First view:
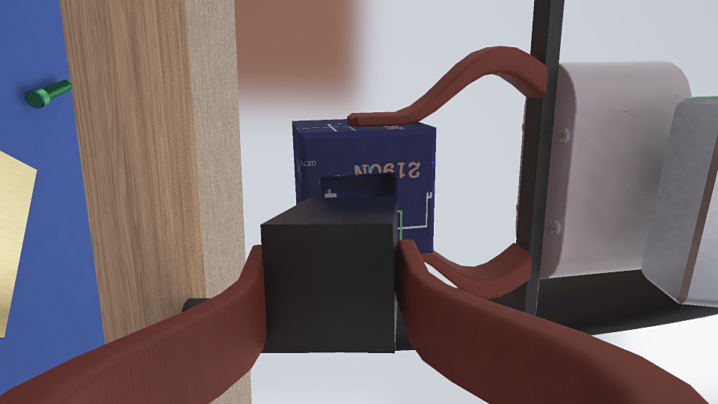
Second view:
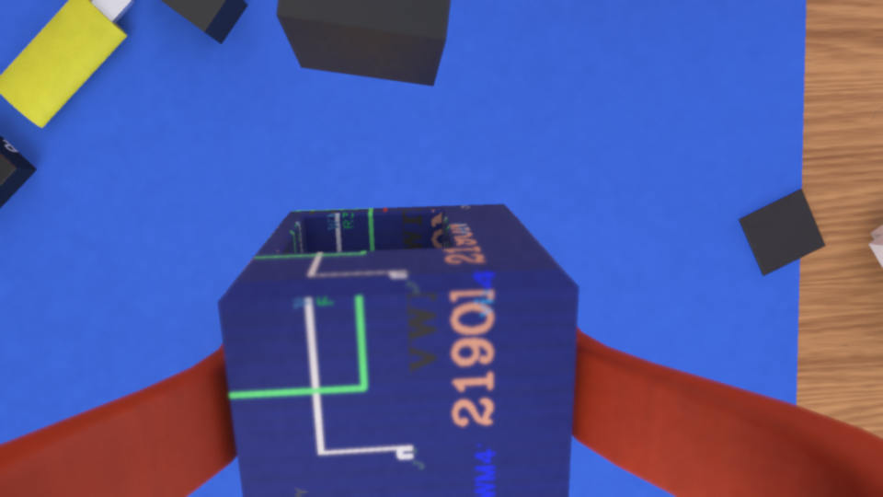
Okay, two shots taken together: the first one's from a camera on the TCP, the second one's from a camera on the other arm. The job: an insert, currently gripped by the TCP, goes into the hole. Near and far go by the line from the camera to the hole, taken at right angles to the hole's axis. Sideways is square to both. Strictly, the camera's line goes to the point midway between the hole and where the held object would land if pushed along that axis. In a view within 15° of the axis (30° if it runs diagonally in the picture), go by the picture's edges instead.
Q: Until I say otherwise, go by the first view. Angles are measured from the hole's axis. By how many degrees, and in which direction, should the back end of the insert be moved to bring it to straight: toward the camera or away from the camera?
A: 16°, away from the camera
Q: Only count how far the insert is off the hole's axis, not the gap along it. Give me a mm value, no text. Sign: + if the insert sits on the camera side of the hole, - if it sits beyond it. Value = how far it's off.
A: 3.4
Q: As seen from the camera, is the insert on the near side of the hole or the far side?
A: near
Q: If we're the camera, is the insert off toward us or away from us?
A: toward us
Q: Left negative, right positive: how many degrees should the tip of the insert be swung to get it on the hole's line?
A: -10°
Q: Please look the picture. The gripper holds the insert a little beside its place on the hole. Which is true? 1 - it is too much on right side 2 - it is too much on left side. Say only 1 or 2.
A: 2
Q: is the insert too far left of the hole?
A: yes
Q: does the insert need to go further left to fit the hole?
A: no
